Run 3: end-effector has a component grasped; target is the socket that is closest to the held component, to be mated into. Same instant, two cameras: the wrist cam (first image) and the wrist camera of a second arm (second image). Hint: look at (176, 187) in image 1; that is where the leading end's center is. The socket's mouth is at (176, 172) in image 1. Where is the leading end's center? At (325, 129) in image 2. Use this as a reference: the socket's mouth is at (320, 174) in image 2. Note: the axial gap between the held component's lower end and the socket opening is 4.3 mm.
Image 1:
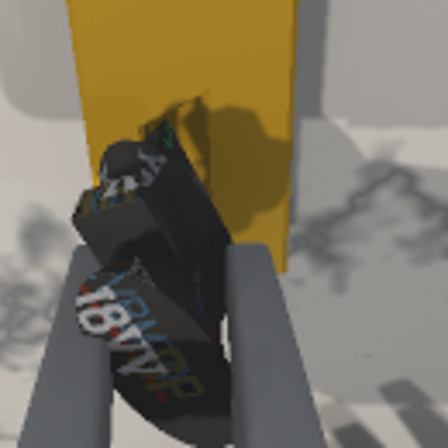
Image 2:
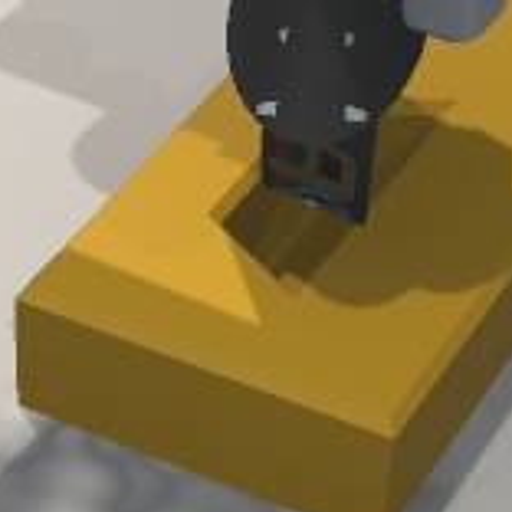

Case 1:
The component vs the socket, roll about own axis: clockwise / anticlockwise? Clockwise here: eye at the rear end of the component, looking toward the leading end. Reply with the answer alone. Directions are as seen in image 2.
Anticlockwise
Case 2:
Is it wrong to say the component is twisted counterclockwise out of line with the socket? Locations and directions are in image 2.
No
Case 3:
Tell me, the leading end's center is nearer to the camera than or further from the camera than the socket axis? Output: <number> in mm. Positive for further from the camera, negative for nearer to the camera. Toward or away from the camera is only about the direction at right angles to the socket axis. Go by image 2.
0
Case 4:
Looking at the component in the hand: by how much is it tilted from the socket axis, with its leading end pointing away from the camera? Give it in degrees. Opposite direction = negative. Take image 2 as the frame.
-1
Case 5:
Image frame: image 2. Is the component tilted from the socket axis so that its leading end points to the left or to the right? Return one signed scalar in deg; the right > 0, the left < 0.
2
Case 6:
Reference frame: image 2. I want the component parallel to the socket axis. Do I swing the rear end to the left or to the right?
Right
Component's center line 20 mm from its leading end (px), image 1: (170, 273)
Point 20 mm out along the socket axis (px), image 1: (177, 255)
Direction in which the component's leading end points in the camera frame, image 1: [0.04, -0.64, 0.76]
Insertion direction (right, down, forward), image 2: [-0.05, 0.65, 0.76]
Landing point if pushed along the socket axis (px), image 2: (321, 171)
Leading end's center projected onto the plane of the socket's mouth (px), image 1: (176, 170)
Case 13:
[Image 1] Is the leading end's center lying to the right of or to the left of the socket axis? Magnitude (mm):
0 mm
